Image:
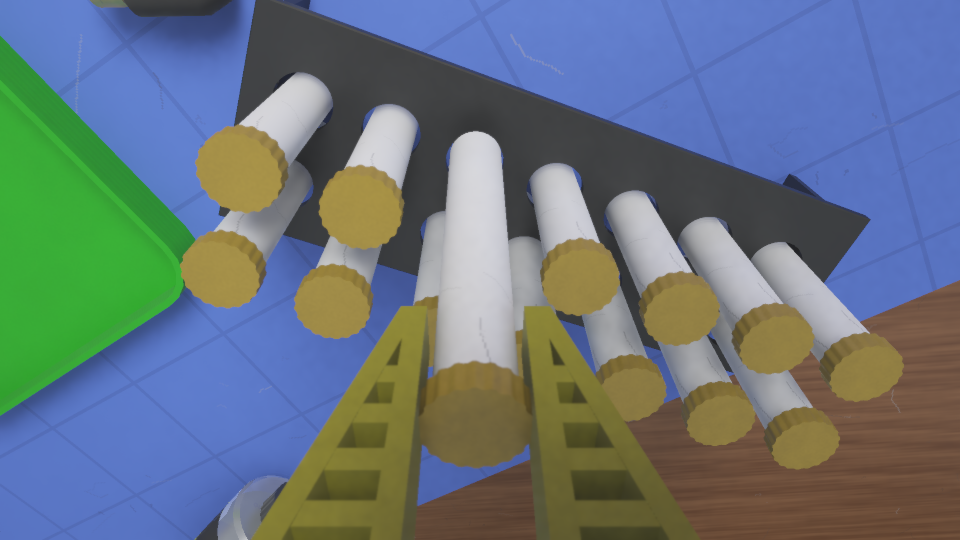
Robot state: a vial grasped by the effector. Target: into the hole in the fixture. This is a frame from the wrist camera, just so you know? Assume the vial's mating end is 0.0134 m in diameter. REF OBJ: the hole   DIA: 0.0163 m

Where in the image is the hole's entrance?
(474, 162)
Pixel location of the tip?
(475, 154)
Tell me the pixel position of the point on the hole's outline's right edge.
(503, 162)
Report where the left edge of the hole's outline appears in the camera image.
(445, 162)
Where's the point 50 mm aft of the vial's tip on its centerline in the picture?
(475, 258)
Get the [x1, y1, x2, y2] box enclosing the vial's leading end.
[452, 132, 498, 174]
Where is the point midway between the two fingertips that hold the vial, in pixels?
(475, 330)
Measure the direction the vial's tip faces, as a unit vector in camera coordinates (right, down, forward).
[0.00, -0.57, 0.82]
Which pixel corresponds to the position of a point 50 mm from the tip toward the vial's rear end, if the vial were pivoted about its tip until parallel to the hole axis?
(475, 240)
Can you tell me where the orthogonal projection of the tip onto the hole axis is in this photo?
(474, 173)
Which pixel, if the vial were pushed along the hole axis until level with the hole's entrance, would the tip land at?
(475, 143)
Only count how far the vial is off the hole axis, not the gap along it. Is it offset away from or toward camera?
Toward
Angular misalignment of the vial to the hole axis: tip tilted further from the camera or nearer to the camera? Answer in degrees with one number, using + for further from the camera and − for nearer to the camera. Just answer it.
-5
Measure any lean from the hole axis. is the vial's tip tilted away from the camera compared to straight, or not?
no
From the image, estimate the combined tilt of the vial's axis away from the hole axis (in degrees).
5°
